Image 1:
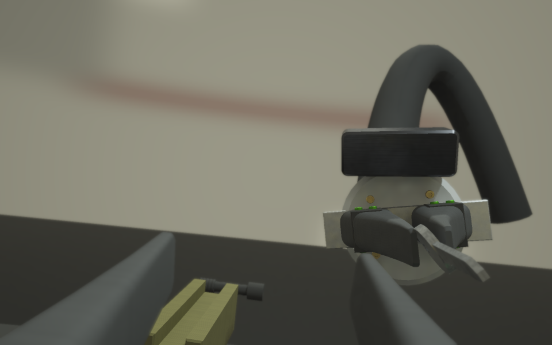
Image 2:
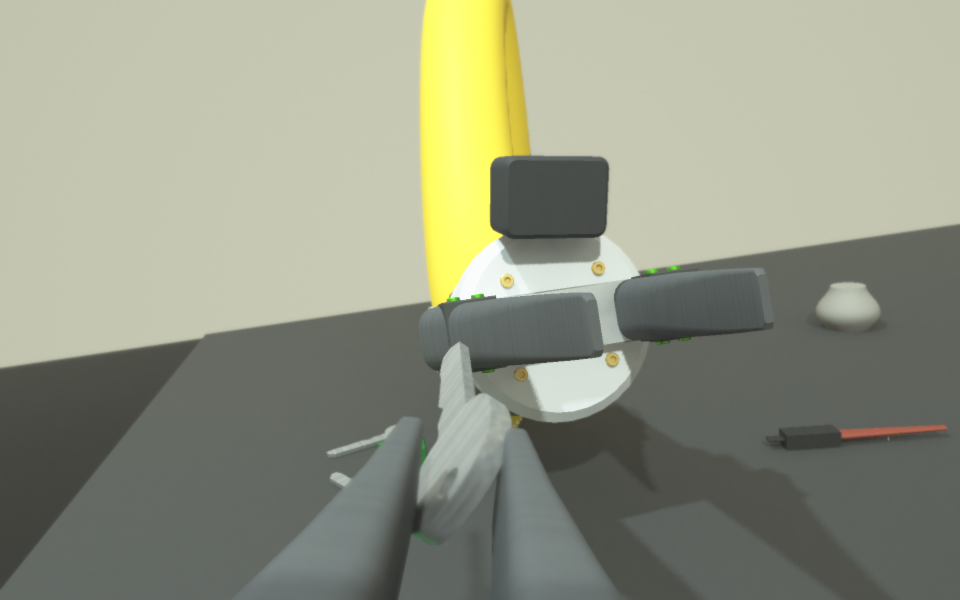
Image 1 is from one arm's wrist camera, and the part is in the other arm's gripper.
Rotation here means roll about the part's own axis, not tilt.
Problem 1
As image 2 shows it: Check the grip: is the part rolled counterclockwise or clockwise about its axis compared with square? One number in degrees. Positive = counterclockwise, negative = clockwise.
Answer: -29.4

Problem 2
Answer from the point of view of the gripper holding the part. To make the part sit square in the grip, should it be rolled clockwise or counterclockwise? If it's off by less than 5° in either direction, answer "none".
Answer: Counterclockwise

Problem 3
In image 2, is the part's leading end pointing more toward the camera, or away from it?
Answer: Away

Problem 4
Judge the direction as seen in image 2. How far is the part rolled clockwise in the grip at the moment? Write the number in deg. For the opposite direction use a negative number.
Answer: 29.4
